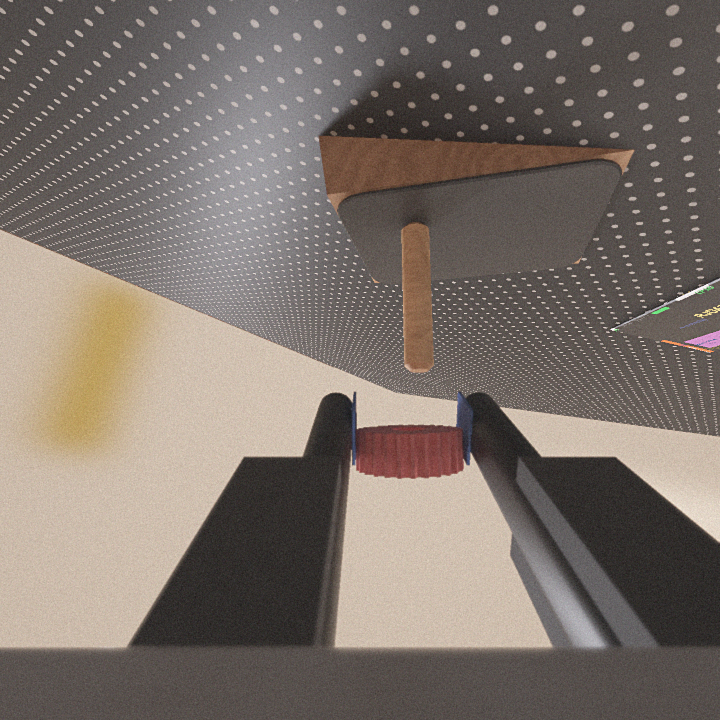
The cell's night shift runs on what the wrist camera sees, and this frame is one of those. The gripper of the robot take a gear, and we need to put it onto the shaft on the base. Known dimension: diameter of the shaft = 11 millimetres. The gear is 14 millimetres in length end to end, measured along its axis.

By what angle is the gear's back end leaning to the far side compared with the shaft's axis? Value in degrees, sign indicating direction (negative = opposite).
+10
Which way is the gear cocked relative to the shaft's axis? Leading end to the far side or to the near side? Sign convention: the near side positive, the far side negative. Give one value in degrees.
+10
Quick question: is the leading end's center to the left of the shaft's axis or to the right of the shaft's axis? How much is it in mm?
4.5 mm left
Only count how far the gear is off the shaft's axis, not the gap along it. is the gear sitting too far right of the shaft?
no
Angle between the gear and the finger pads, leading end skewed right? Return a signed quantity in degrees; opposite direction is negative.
-1
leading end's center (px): (408,428)
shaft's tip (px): (419,370)
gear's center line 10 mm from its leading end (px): (409,456)
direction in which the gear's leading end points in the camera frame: [-0.02, -1.00, 0.05]
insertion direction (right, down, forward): [0.00, -0.97, 0.22]
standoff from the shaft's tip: 21.3 mm
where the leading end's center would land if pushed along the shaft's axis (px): (407,372)
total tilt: 10°
